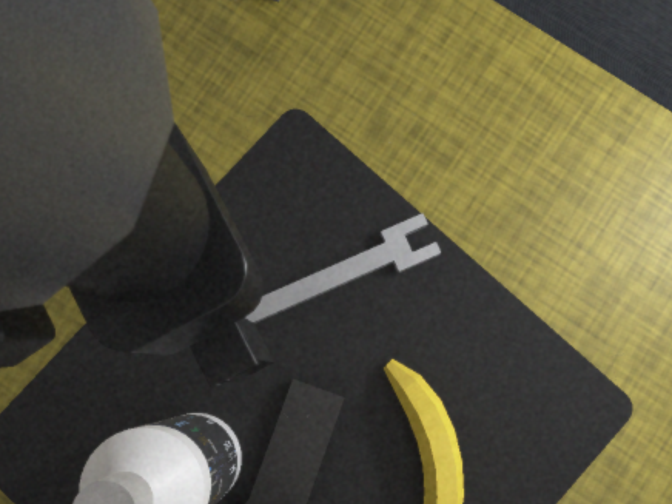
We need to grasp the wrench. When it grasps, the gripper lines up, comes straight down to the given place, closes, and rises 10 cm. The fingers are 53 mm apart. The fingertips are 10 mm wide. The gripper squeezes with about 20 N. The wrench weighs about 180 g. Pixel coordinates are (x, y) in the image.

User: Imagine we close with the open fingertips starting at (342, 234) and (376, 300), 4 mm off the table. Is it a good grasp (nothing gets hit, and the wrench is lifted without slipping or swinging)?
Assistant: Yes.
